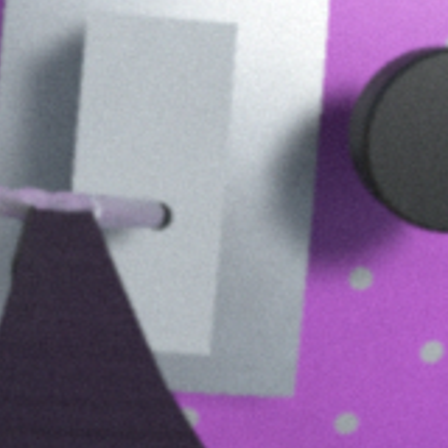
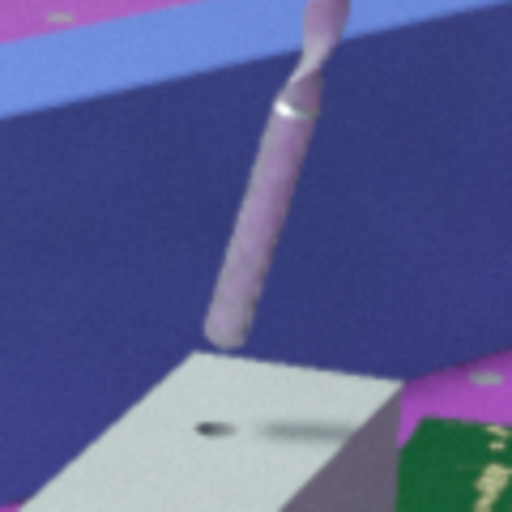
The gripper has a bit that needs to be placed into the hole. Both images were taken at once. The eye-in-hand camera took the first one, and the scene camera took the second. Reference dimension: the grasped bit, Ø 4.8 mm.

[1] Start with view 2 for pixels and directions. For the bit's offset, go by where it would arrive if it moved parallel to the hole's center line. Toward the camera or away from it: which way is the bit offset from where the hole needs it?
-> Toward

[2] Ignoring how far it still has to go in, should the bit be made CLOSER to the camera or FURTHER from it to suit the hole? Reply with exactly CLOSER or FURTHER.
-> FURTHER

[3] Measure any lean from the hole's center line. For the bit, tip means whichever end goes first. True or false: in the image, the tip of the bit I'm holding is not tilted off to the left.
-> False

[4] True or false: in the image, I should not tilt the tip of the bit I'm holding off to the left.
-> True

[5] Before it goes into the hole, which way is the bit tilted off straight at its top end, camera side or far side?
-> Camera side

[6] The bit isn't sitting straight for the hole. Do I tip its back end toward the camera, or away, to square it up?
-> Away

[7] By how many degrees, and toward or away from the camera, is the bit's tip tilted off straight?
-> 13 degrees, away from the camera.
